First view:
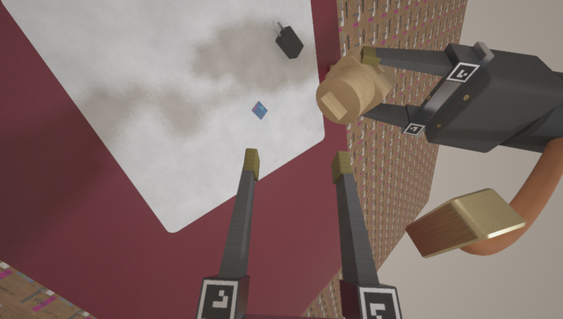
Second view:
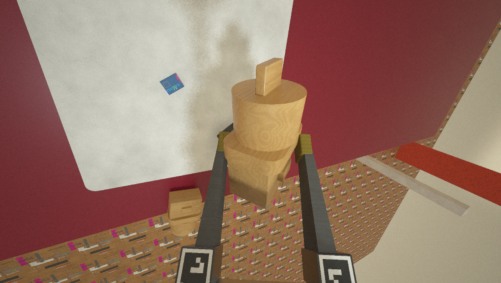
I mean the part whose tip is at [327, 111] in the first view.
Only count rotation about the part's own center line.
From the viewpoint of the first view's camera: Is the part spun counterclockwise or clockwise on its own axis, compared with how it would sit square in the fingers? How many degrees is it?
Clockwise, 26.3°
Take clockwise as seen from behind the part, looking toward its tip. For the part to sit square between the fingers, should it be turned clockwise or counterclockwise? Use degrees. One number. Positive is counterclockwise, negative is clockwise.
-26.3
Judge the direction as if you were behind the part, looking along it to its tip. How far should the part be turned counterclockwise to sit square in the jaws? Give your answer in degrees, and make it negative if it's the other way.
-26.3
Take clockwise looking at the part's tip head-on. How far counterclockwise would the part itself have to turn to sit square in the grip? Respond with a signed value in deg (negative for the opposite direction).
+26.3
